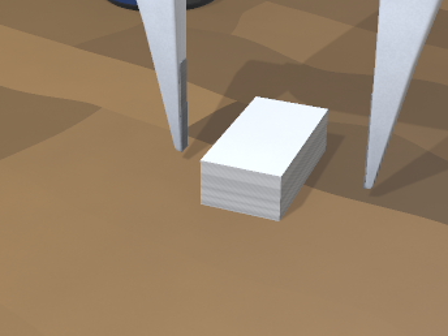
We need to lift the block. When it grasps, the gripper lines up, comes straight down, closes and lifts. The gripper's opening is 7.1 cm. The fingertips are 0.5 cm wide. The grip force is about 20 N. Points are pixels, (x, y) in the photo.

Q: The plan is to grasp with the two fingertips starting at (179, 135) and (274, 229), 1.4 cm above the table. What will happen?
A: It slips out as the fingers close.
